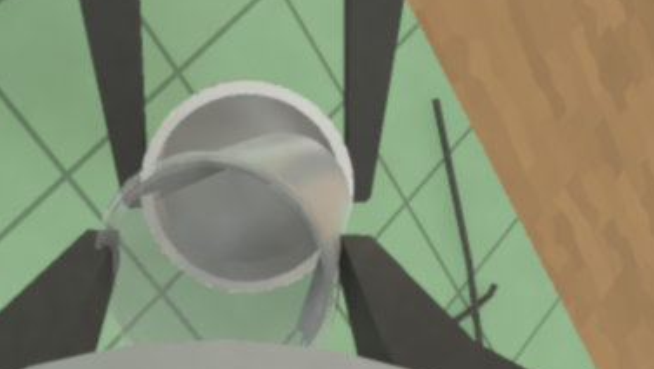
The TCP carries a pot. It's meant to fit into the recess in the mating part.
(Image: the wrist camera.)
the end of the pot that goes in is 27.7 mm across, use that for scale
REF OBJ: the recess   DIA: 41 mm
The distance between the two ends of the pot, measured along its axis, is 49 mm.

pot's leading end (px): (285, 197)
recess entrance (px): (246, 189)
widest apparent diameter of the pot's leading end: 130 px
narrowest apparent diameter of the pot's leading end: 121 px
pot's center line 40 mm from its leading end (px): (228, 260)
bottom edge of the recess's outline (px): (246, 281)
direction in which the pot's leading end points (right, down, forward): [0.29, -0.34, 0.90]
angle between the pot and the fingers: 17°
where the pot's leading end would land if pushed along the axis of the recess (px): (284, 194)

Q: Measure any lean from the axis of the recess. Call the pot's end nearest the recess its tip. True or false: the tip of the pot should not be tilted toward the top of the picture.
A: True

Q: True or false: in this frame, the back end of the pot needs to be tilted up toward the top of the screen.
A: True

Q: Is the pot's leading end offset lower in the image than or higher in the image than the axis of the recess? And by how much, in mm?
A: lower, 1 mm

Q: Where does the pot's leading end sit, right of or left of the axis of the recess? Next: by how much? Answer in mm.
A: right, 8 mm

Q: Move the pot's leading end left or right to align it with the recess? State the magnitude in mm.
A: left, 8 mm

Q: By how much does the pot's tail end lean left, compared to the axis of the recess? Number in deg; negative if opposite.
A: 17

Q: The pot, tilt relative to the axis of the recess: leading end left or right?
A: right
